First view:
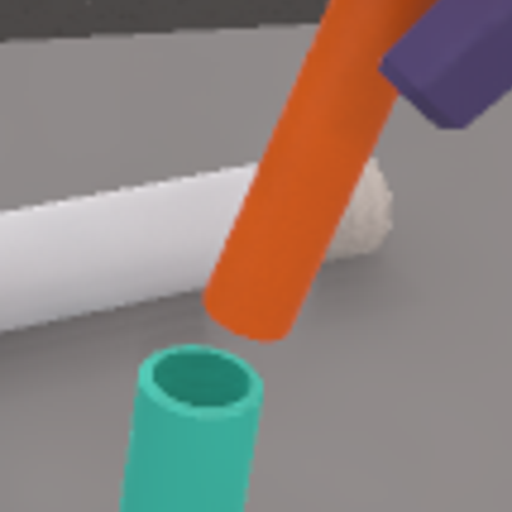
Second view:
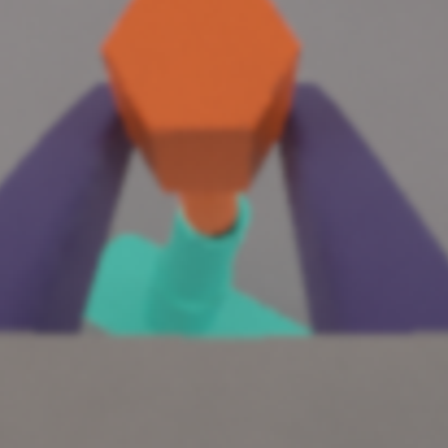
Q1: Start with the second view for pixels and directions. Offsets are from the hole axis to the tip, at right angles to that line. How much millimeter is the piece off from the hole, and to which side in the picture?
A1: 1 mm to the left
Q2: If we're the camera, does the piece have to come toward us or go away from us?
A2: away from us
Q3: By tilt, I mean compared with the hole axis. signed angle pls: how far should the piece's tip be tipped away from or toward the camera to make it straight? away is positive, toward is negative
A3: -11.6°
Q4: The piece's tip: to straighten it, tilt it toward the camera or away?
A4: Toward, by 11.6°.
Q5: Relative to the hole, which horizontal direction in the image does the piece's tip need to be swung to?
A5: Left
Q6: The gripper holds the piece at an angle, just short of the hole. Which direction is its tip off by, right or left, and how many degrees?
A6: Right, 4.7 degrees
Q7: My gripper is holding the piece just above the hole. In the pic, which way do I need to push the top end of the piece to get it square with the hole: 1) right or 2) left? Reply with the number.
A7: 1
